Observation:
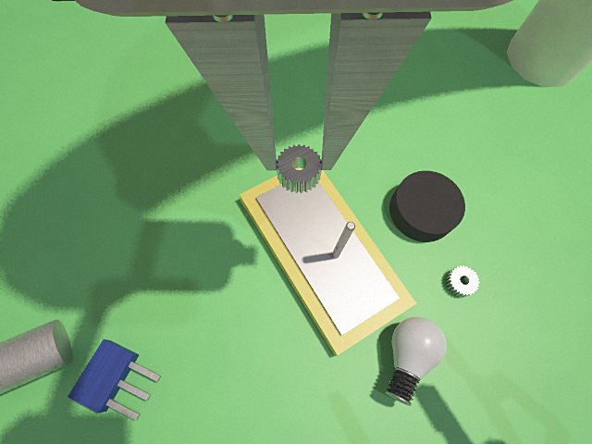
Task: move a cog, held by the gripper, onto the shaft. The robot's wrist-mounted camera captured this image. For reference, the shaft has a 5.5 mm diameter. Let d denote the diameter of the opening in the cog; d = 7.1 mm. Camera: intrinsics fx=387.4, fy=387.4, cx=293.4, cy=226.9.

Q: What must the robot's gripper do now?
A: Tilt the cog's top 4.6° right, pivoting on its leading end. Move the cog 34 mm right and 1 mm to the near side. Then push it straight on.
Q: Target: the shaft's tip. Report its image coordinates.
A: (350, 225)
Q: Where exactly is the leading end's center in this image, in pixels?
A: (299, 174)
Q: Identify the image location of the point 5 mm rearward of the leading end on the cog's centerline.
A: (299, 168)
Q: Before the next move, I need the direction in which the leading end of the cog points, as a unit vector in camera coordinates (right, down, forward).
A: [0.02, 0.39, 0.92]
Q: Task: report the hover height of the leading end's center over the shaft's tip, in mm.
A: 37
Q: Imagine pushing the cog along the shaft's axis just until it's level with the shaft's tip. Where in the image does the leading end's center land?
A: (294, 206)
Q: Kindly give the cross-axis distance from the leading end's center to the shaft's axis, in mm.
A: 34
